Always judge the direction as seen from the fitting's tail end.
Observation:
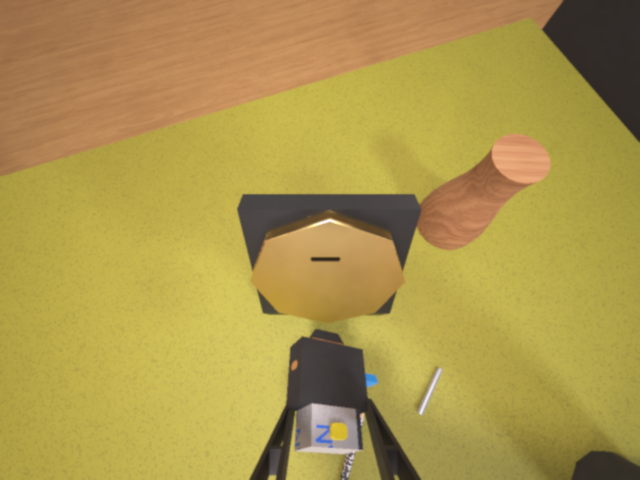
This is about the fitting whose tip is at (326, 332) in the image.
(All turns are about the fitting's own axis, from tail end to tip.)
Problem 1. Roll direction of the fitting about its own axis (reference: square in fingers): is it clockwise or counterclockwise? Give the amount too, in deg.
Clockwise, 28°
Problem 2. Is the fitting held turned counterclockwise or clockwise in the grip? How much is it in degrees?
Clockwise, 28°
